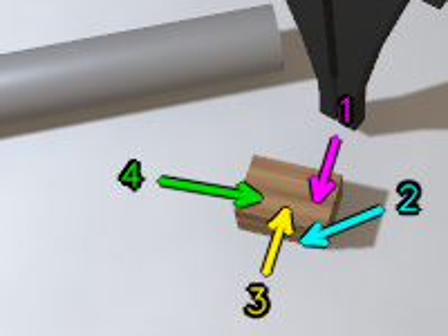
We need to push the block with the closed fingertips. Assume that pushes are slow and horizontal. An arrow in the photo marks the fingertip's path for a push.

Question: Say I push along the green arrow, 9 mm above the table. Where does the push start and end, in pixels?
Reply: From [161, 181] to [257, 197]

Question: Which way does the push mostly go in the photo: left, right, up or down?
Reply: right

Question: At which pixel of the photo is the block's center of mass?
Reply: [289, 202]

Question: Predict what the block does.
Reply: It slides along with almost no turn.
